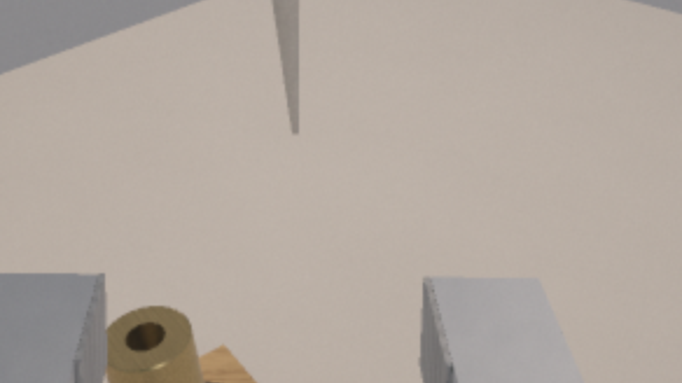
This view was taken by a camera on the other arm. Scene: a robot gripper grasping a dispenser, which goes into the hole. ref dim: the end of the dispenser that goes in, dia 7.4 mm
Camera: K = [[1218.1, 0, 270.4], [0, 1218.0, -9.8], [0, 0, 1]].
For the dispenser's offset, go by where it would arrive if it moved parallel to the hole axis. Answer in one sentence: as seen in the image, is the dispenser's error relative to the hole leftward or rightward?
Its error is rightward.

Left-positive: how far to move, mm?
38.5 mm

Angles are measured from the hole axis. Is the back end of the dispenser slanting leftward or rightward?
It slants rightward.

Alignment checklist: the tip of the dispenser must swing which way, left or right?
right

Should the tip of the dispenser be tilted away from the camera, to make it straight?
No
